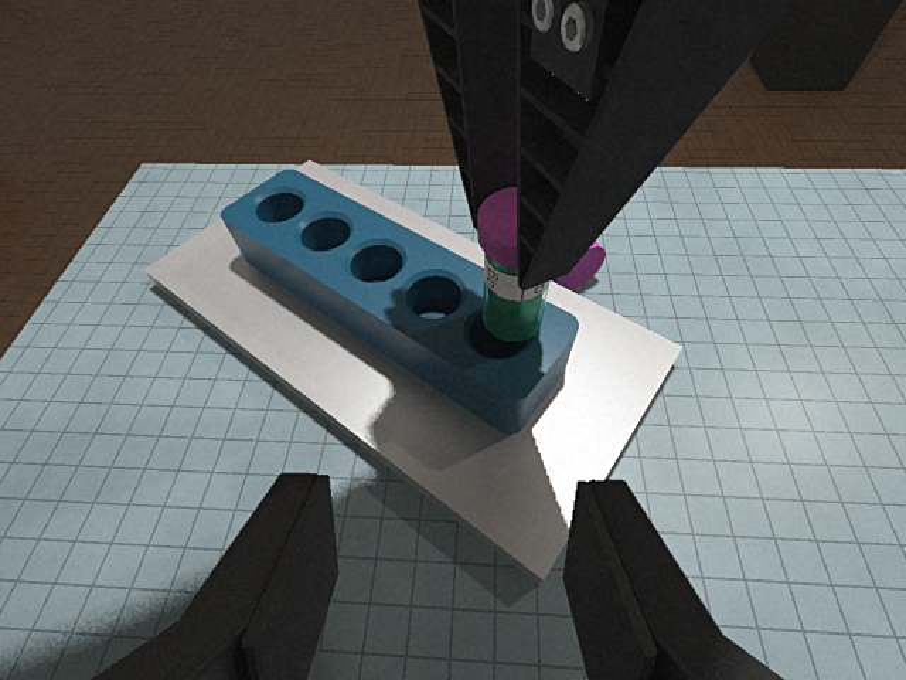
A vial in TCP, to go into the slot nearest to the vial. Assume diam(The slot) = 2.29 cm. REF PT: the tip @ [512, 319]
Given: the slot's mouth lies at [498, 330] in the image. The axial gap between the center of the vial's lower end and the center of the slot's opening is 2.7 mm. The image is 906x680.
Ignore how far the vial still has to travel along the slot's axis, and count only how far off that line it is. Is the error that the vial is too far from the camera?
Yes
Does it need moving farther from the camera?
No.
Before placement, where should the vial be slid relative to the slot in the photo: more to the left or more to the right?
It should be slid more to the left.
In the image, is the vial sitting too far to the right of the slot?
Yes
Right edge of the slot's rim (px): [529, 333]
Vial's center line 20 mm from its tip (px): [516, 282]
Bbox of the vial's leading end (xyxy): [485, 298, 538, 340]
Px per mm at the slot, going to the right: 2.7
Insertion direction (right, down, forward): [0.03, 0.56, 0.83]
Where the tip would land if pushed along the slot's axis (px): [511, 323]
